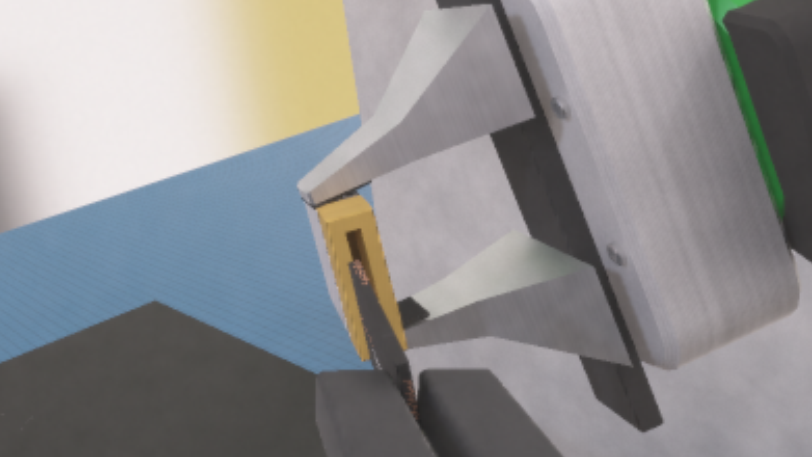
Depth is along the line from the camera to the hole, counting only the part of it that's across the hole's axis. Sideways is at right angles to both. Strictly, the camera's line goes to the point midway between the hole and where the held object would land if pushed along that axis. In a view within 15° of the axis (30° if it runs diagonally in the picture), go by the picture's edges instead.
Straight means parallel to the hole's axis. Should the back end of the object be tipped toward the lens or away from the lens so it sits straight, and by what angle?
Toward the lens, 14°
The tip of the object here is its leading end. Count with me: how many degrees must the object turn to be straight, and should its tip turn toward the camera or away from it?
14 degrees, away from the camera.
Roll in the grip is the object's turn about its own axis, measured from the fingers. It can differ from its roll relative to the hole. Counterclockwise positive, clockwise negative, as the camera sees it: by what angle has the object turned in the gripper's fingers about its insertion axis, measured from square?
15°
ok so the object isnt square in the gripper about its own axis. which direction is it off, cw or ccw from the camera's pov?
ccw
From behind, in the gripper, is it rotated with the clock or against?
against
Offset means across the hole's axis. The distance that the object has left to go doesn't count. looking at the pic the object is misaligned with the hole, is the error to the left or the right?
to the left
